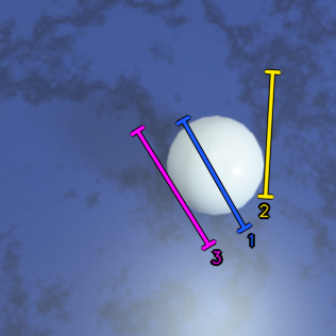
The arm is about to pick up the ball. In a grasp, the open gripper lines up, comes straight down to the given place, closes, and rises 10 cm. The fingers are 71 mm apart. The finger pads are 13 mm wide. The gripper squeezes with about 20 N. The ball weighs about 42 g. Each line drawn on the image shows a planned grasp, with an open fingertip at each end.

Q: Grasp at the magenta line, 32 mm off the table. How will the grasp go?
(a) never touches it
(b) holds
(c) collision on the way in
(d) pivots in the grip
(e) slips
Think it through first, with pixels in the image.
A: Open fingertips: (137, 130) and (208, 245)
Way in: clear.
The fingers overlap it by 9 mm from their tips.
They meet a corner or a slope.
That's too steep for friction to hold.
Answer: e
